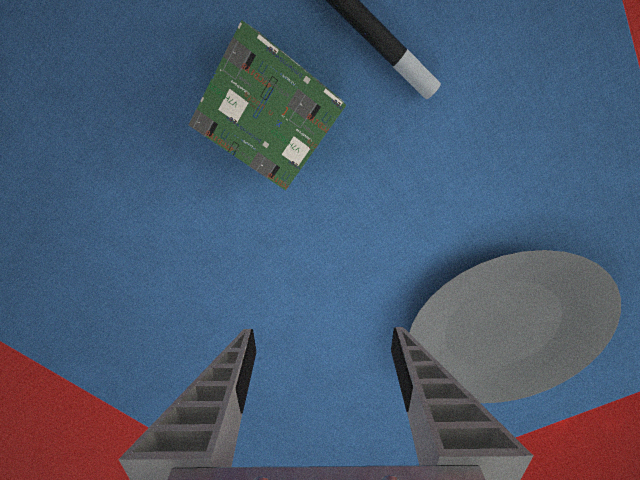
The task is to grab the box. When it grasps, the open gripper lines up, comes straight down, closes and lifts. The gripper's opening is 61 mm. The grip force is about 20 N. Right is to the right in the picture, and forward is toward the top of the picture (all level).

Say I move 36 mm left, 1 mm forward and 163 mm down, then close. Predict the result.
The fingers miss it, and close on air.

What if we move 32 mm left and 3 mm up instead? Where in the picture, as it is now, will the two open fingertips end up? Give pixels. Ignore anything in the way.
(179, 346) and (319, 344)

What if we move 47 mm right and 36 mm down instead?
(353, 290) and (465, 289)

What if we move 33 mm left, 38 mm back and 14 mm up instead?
(186, 423) and (317, 421)

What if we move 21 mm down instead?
(262, 309) and (383, 308)
